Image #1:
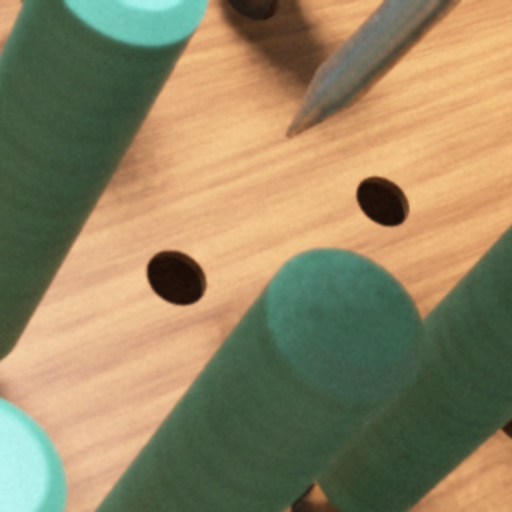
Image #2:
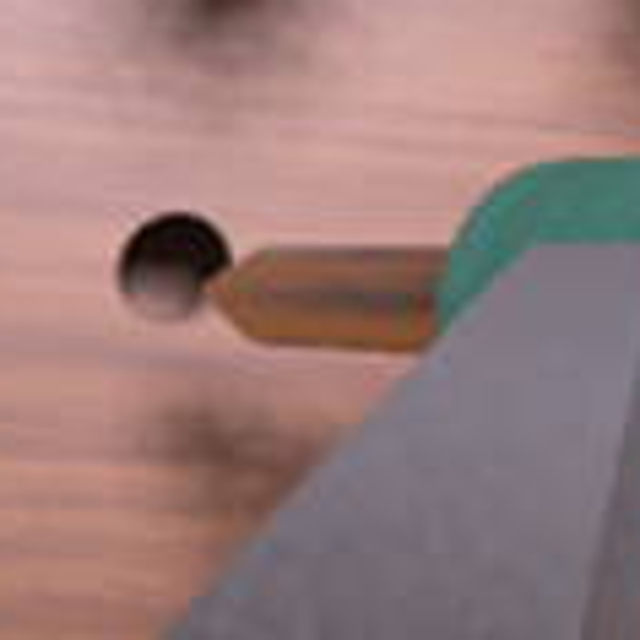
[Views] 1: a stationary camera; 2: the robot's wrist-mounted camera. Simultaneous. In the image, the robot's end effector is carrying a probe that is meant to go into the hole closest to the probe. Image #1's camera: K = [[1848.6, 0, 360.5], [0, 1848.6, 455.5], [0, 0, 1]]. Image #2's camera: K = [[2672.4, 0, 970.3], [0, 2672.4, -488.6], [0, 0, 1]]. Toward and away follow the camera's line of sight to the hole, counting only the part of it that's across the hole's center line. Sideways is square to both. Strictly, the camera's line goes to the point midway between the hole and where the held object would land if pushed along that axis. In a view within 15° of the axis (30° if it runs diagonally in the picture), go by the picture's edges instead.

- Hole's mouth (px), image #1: [176, 277]
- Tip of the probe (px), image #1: [288, 135]
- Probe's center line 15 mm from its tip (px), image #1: [378, 44]
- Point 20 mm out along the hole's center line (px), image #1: [235, 190]
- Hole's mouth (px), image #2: [175, 269]
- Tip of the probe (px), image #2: [208, 291]
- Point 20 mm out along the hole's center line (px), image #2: [192, 268]
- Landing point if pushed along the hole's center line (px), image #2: [176, 289]
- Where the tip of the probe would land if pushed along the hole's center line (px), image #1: [184, 286]
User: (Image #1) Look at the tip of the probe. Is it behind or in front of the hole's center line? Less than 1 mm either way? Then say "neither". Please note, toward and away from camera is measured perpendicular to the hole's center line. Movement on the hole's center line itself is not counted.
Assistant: neither
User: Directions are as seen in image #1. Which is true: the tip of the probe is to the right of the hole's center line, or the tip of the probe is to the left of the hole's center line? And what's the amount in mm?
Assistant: 1.3 mm right
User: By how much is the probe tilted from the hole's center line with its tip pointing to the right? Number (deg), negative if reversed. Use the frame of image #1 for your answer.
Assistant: -9
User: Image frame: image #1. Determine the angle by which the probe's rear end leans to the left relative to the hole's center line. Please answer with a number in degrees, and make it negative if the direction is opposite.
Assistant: -9
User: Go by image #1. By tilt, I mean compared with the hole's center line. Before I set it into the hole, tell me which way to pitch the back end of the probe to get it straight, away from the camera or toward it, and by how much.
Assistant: Toward the camera by 20°
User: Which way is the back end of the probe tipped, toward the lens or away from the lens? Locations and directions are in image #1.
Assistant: Away from the lens
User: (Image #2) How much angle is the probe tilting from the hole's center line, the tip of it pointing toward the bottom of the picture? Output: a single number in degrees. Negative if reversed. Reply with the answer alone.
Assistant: -1
